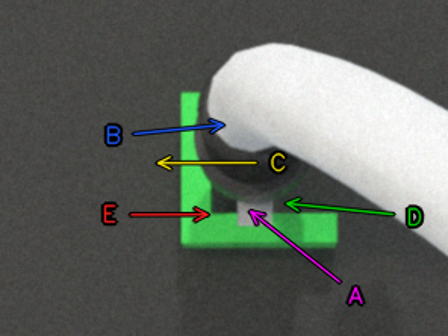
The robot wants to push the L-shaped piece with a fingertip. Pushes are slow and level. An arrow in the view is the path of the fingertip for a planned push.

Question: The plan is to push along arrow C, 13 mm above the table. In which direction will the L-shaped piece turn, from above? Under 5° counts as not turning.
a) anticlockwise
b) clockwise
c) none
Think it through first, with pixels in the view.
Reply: The push goes from [256, 162] to [158, 163].
In the view, it goes mostly left.
The center of mass is at [232, 198].
The push's line passes above the center of mass.
Pushing left, above the center of mass, turns it counterclockwise.
Answer: a
